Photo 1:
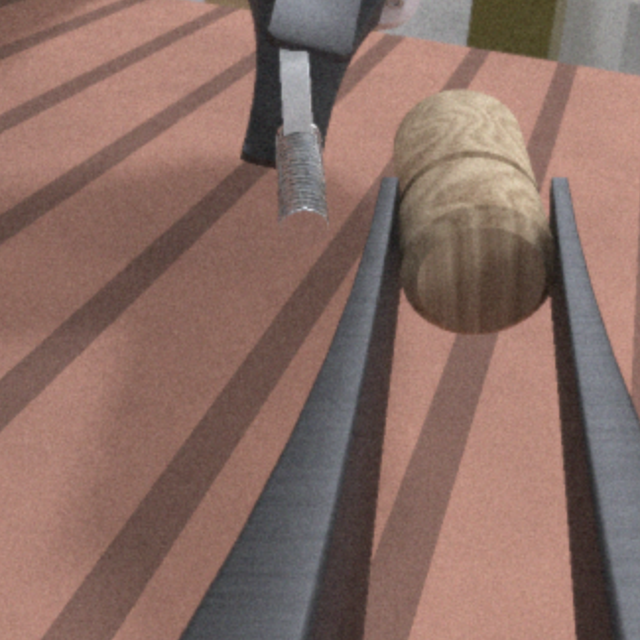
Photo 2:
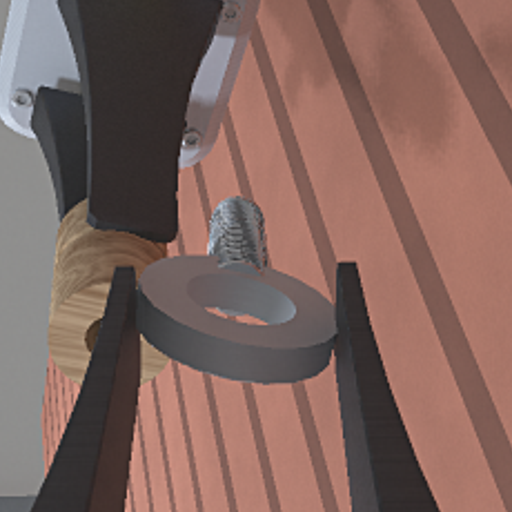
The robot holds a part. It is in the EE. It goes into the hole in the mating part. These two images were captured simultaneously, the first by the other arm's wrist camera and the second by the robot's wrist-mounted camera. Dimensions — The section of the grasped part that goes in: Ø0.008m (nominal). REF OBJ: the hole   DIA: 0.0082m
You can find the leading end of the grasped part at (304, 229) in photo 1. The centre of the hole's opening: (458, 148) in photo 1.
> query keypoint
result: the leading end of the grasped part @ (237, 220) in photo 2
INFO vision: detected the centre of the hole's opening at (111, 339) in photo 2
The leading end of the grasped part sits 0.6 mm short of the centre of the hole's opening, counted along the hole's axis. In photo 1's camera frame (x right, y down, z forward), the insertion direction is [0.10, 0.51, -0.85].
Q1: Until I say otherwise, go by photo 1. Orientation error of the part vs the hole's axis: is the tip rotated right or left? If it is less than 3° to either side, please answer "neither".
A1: Right
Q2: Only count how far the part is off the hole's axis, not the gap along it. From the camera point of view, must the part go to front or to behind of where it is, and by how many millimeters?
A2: To front, 13.7 mm
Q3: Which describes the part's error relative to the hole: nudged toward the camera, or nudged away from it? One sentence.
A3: It's nudged away from the camera.
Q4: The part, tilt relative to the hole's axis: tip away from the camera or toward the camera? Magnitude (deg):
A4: Away, 7°
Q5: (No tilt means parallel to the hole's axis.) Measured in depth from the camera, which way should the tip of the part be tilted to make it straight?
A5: Toward the camera
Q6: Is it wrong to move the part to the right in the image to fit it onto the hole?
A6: No
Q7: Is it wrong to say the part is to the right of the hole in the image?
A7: Yes
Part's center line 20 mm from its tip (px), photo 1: (299, 154)
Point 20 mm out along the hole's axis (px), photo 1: (448, 92)
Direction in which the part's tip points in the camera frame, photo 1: [0.17, 0.61, -0.77]
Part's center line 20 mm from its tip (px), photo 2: (237, 273)
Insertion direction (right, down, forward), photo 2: [-0.10, -0.47, 0.88]
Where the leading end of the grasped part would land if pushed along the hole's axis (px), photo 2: (237, 219)
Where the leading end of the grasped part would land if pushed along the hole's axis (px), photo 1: (303, 231)
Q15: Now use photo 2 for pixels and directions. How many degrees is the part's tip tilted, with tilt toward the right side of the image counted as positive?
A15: 5°
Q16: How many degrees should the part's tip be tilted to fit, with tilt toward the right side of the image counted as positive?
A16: -5°
